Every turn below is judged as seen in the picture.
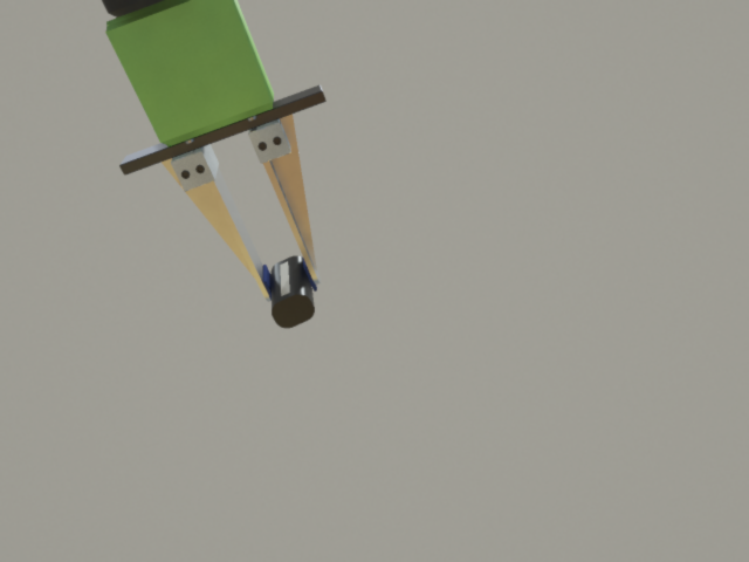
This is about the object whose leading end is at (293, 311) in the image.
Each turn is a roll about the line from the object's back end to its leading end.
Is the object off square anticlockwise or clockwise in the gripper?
anticlockwise

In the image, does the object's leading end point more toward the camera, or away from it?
toward
